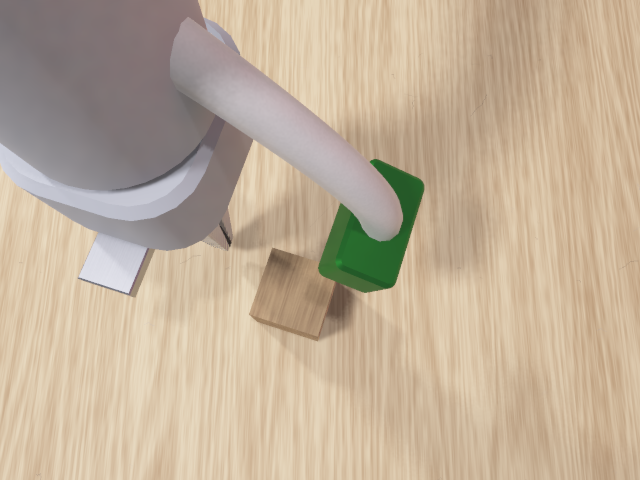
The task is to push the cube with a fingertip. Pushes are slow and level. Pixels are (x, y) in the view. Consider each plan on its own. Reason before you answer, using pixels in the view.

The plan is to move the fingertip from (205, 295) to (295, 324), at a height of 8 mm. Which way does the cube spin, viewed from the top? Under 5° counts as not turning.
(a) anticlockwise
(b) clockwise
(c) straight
Center of mass: (296, 296)
Looking along the push, its line passes 14 mm right of the center of mass.
Pushing on the right turns it counterclockwise.
Answer: a

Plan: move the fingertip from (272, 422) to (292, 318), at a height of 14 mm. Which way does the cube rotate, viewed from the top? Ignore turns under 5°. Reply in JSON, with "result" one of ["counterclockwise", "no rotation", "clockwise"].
Center of mass: (296, 296)
The line of the push goes through the center of mass.
That leaves almost no lever to turn it.
Answer: {"result": "no rotation"}

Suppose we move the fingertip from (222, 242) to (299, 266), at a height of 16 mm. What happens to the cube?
Center of mass: (296, 296)
Looking along the push, its line passes 17 mm left of the center of mass.
Pushing on the left turns it clockwise.
Answer: It slides, and turns clockwise by about 30° (seen from above).

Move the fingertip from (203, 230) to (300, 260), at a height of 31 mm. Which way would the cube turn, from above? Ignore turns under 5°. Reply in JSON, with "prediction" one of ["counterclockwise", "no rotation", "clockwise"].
Center of mass: (296, 296)
Looking along the push, its line passes 17 mm left of the center of mass.
Pushing on the left turns it clockwise.
Answer: {"prediction": "clockwise"}

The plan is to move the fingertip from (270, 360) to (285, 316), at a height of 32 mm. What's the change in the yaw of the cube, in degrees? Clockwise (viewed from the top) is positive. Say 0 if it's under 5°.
Center of mass: (296, 296)
Looking along the push, its line passes 1 mm left of the center of mass.
That leaves almost no lever to turn it.
Answer: 0
